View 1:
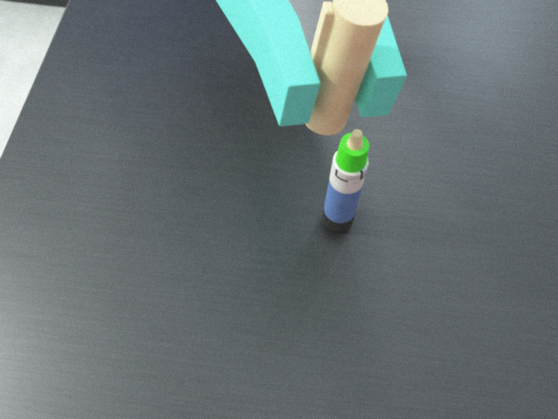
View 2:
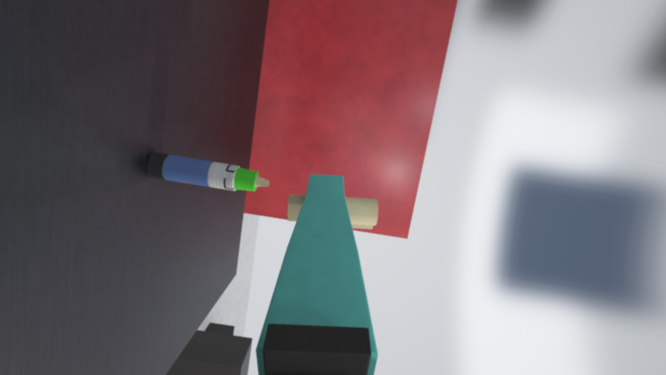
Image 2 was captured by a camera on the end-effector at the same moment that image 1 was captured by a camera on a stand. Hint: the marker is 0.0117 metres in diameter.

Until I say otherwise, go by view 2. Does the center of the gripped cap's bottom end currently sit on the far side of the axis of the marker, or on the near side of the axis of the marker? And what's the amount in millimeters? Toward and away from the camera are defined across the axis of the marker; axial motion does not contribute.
Far side, 7.4 mm
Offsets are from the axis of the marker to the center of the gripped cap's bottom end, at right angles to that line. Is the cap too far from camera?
Yes
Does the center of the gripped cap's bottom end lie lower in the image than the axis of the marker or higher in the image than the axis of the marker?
Lower
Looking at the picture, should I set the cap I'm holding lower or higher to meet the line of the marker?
higher
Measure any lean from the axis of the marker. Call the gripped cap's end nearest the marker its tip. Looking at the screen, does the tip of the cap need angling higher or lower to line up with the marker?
Higher
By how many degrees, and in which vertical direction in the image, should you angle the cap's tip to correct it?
6° up
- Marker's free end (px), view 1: (357, 132)
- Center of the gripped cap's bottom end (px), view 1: (324, 117)
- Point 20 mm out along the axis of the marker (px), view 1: (366, 95)
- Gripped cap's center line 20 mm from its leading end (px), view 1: (337, 77)
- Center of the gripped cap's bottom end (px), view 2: (288, 207)
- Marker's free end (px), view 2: (268, 183)
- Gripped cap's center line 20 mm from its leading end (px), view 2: (324, 209)
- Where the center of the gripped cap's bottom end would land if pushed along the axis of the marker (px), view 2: (267, 204)
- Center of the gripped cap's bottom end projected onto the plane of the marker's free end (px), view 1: (320, 139)
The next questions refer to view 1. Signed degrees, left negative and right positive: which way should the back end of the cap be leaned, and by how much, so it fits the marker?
-6°
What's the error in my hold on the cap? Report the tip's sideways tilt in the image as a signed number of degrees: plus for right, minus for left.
-6°
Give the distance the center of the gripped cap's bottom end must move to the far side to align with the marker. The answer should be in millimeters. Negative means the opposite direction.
5.8
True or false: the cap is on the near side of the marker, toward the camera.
True
